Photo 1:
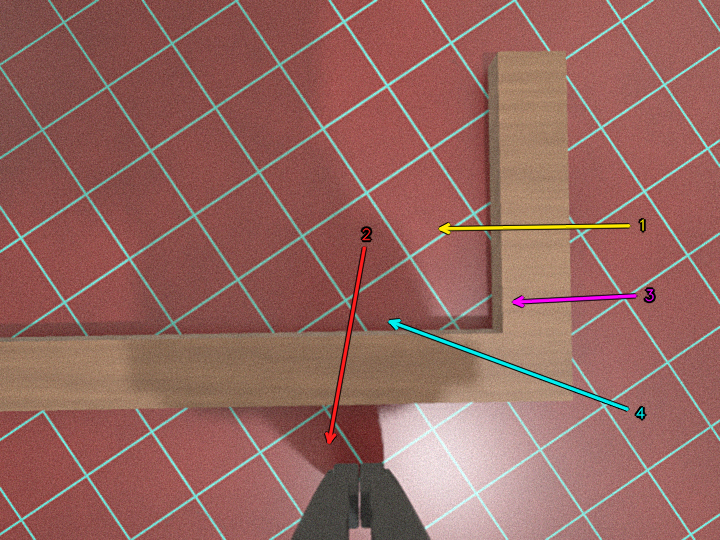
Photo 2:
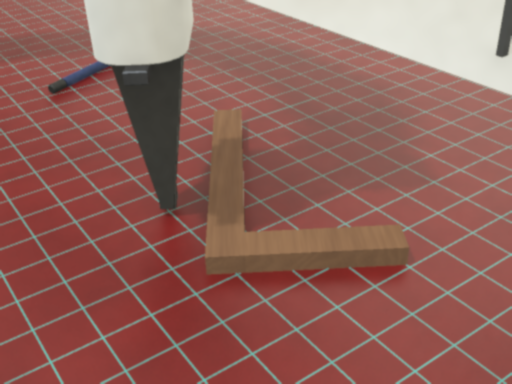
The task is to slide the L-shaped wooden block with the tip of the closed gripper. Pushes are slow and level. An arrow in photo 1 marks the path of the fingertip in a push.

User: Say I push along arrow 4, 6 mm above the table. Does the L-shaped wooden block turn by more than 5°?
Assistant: No.

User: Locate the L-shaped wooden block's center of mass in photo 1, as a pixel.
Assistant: (355, 312)
